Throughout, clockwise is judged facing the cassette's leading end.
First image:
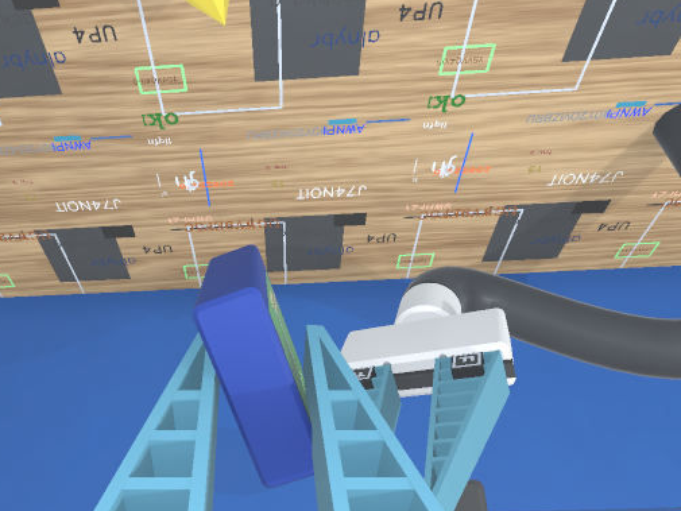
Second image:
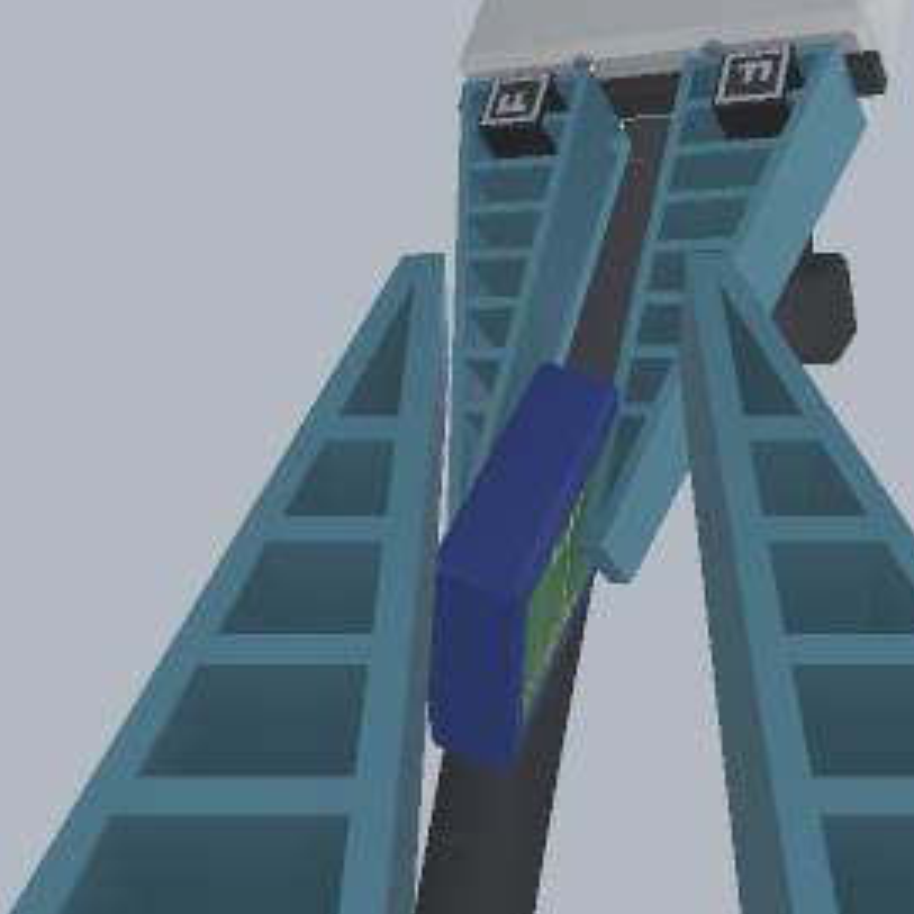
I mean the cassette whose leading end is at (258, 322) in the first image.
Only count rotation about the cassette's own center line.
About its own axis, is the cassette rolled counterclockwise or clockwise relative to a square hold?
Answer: Clockwise
